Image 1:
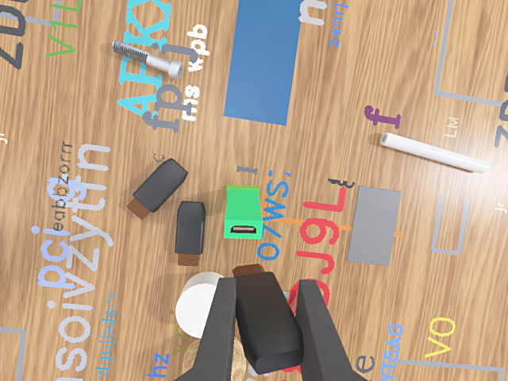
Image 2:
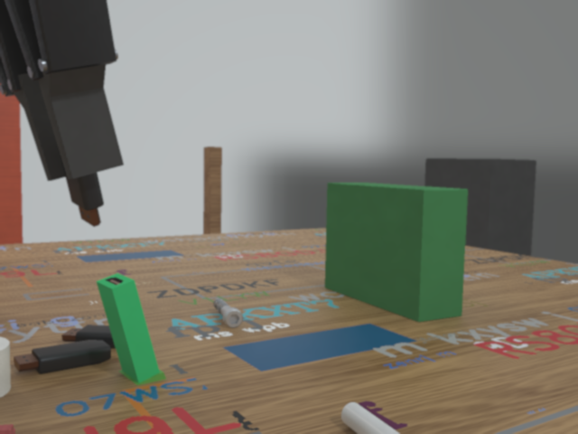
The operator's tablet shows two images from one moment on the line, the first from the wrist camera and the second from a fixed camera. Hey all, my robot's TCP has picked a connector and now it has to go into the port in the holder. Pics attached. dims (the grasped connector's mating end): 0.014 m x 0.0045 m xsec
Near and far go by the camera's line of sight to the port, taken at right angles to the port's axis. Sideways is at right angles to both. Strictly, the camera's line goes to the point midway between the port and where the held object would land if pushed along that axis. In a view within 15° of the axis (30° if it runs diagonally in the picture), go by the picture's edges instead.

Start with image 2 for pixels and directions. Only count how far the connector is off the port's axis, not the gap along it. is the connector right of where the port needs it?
no
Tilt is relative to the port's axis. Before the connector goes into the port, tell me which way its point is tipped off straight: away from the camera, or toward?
Away
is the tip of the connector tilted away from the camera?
yes
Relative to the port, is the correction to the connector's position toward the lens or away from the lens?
Away from the lens
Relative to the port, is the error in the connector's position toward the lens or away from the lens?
Toward the lens
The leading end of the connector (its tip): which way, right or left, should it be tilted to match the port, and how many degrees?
Right, 3°
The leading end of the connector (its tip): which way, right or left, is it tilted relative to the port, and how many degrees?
Left, 3°
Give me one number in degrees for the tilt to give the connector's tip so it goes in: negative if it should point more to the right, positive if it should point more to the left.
-3°
